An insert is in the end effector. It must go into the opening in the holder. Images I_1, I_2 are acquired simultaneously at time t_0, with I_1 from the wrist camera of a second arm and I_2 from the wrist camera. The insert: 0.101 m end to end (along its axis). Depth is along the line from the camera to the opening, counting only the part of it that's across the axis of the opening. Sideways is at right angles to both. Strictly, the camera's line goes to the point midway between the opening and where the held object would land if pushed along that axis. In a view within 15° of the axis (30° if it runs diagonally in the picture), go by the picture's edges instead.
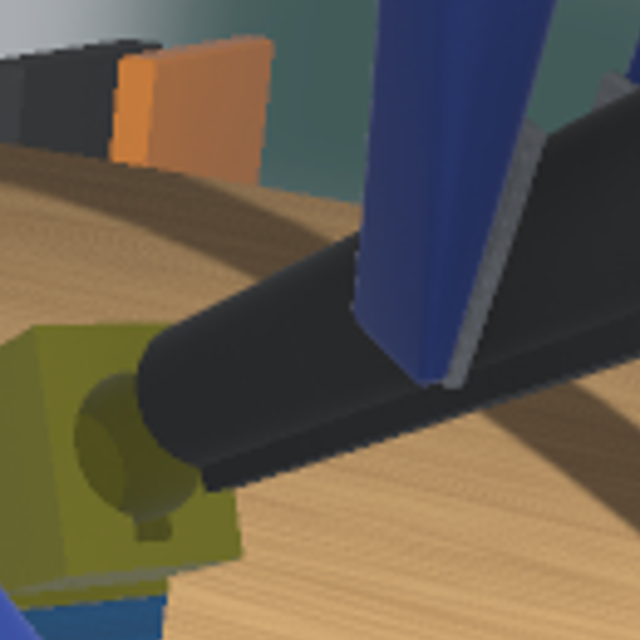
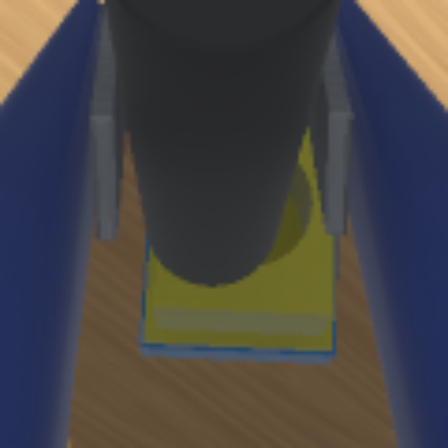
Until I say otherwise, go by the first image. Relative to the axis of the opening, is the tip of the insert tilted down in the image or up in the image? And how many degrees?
0°
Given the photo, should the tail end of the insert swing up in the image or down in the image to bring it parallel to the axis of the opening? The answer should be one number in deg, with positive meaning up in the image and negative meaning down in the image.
0
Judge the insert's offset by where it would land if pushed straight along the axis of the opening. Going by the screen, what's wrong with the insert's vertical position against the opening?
It's high
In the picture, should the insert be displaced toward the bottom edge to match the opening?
Yes
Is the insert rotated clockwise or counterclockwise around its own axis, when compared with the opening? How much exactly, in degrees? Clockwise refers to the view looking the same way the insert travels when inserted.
4° counterclockwise
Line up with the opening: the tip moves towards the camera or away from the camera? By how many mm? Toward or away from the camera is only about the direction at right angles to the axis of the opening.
5.9 mm towards
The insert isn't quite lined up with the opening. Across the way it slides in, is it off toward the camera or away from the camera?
away
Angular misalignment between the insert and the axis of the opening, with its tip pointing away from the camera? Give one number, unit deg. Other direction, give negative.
0
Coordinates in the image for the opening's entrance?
(141,443)
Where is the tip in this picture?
(199,395)
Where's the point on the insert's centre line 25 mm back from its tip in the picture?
(314,346)
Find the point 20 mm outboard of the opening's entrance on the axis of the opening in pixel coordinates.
(224,410)
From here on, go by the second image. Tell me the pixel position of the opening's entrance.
(247,201)
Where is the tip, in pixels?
(212,220)
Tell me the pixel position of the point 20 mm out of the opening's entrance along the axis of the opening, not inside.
(252,168)
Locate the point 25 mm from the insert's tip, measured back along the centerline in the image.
(213,177)
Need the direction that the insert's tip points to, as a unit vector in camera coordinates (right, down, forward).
[-0.04, 0.34, 0.94]
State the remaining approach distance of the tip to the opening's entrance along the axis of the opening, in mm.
7.2 mm
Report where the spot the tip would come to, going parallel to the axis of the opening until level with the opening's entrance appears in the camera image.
(211,230)
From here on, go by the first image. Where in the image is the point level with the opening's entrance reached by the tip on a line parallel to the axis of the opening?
(170,407)
